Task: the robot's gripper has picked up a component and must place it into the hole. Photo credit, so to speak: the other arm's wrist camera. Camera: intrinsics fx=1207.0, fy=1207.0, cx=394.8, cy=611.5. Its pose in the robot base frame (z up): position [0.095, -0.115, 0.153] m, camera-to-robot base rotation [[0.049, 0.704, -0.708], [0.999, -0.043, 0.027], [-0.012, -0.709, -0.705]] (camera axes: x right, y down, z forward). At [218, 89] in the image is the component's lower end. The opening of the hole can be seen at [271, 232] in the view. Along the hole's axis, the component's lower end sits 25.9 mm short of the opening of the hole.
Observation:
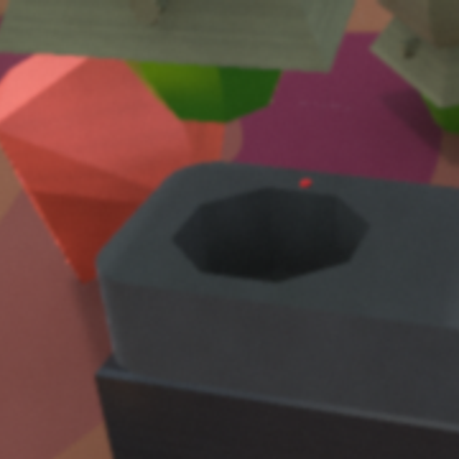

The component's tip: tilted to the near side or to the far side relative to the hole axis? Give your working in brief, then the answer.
If it were straight, the component would be seen about 69° from end-on
It's seen about 60° from end-on
Its back end leans 69 - 60 = 9° to the near side, so its tip points to the far side
Answer: Far side
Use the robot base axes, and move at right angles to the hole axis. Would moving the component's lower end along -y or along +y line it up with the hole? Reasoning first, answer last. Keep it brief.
Move right ≈ 6.4 mm, along [-0.08, 1.00, 0.00]
Move to the far side ≈ 1.6 mm, along [-1.00, -0.08, 0.00]
y: 6.4 × 1.0 + 1.6 × -0.08 = 6.3 mm
Answer: +y
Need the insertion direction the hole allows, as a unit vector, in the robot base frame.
[0.00, 0.00, -1.00]
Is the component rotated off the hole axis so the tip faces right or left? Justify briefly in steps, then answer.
Tip at [218, 89]
10 mm back along its center line: [207, 27]
If it were straight, that would be at [210, 22]
The difference has a component of 3.3 px left
At about 6.58 px/mm, that's 3.3 / 6.58 = 0.5 mm
Its back end leans asin(0.5 / 10) = 3° that way, so its tip points right
Answer: Right
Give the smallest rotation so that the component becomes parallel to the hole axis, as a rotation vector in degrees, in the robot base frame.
[-2, -9, 0]
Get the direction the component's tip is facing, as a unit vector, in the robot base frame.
[-0.16, 0.04, -0.99]
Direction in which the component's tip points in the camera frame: [0.04, 0.58, 0.81]
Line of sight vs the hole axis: 63°
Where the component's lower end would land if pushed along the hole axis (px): [235, 239]
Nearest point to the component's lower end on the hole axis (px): [258, 82]
